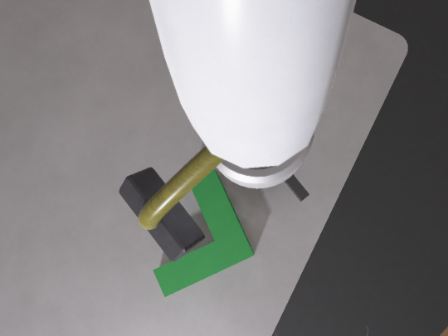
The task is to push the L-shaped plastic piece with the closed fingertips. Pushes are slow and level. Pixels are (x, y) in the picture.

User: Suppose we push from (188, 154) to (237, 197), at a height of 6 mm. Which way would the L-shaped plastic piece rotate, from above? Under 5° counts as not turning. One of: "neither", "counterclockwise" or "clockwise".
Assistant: clockwise
